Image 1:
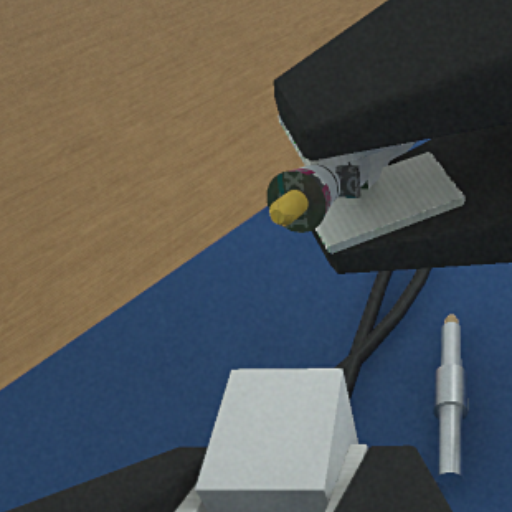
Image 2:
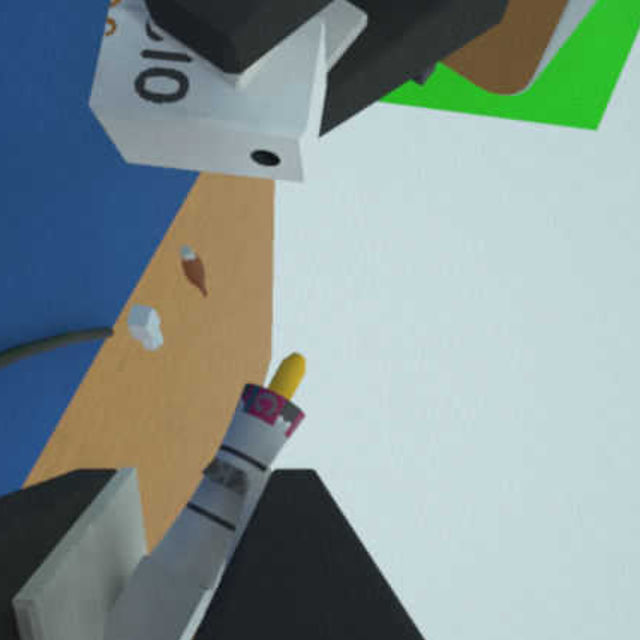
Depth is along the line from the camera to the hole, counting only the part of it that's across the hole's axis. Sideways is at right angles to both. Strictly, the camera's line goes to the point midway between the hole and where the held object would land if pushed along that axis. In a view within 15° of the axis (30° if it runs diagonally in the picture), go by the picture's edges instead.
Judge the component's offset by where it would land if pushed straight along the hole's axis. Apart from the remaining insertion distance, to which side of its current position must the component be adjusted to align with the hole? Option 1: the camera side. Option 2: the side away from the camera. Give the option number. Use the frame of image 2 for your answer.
1

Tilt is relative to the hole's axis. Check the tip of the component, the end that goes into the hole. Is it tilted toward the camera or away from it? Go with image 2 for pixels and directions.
Away from it

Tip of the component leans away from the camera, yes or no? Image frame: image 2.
Yes

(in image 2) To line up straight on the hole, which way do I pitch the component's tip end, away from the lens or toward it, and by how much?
Toward the lens, 6°

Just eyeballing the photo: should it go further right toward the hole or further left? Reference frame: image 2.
It should go further left.

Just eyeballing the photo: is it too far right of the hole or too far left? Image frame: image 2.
It's too far right.

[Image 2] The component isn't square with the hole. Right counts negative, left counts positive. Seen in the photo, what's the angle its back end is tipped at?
19°

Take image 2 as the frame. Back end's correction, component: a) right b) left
a

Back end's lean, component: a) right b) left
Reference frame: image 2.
b
